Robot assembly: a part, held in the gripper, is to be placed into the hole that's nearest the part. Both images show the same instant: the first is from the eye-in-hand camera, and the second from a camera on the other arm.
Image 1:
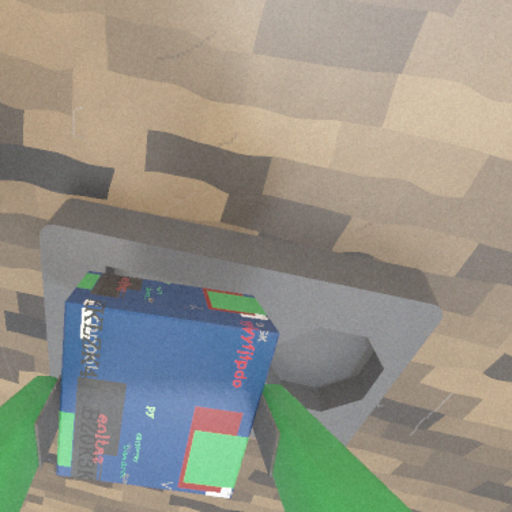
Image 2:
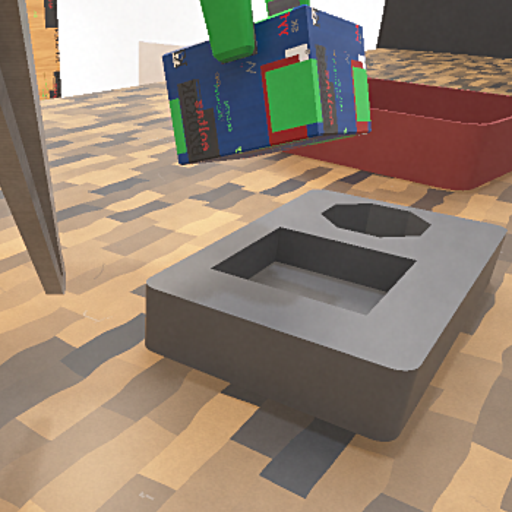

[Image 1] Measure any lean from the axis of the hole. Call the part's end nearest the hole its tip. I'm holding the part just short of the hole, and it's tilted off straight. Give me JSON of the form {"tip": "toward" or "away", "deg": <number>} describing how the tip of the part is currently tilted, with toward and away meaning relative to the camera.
{"tip": "away", "deg": 19.9}

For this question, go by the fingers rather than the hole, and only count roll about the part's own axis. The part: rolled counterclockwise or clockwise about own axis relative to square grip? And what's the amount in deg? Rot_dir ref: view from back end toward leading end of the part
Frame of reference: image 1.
6.6° clockwise

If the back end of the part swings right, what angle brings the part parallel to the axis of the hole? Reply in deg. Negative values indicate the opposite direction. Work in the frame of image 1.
-5.5

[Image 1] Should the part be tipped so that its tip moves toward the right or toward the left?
Its tip should move toward the right.

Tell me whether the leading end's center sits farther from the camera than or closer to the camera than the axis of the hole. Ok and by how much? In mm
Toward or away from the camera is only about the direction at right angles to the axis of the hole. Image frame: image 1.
20.8 mm closer

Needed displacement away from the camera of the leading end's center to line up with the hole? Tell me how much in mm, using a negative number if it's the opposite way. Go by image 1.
20.8

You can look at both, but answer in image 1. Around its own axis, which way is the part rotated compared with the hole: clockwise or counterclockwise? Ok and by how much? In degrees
0.8° counterclockwise
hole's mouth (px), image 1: [167, 338]
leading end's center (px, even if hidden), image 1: [159, 358]
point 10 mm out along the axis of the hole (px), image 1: [162, 354]
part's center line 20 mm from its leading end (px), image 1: [158, 386]
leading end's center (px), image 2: [277, 148]
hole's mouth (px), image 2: [316, 264]
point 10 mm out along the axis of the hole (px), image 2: [321, 237]
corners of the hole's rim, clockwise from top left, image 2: [210, 268], [280, 226], [417, 260], [366, 315]
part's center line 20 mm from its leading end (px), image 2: [269, 85]
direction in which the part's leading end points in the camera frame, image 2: [0.17, 0.95, 0.25]
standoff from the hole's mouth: 35.8 mm
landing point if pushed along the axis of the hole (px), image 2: [264, 249]
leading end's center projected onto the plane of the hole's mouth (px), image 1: [177, 296]
